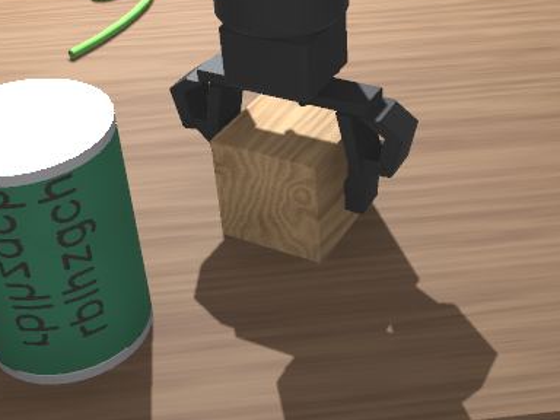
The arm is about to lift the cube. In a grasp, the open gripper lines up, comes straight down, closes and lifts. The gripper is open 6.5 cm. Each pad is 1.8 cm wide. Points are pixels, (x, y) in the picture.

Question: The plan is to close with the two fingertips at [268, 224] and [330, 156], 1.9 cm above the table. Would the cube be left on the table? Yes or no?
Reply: No
